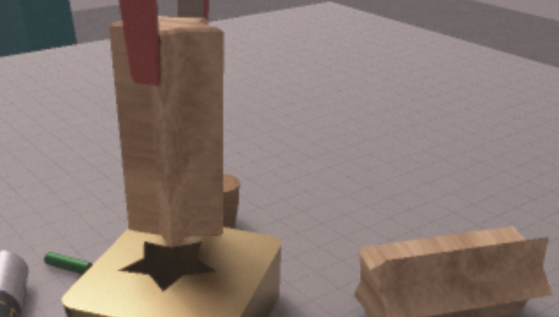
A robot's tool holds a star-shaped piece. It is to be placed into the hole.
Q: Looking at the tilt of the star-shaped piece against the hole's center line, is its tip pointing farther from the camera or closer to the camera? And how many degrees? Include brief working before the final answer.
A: If it were straight, the star-shaped piece would be seen about 61° from end-on
It's seen about 66° from end-on
Its back end leans 66 - 61 = 5° farther from the camera, so its tip points closer to the camera
Answer: closer, 5 degrees

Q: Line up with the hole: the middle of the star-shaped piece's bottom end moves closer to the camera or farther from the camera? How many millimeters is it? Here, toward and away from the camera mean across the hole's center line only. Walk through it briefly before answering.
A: Tip at (177, 227), hole at (168, 262)
Gap along the axis ≈ 8.4 mm
Pushed straight in, it lands at (179, 245)
Its miss has a component of 16.1 px farther from the camera
Scale that way ≈ 1.24 px/mm
Offset = 16.1 / 1.24 = 13.0 mm
Answer: closer, 13.0 mm

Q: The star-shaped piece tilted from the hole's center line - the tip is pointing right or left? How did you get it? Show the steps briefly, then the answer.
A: Tip at (177, 227)
50 mm back along its center line: (172, 100)
If it were straight, that would be at (166, 103)
The difference has a component of 6.3 px right
At about 2.73 px/mm, that's 6.3 / 2.73 = 2.3 mm
Its back end leans asin(2.3 / 50) = 3° that way, so its tip points left
Answer: left
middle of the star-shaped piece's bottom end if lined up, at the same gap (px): (166, 244)
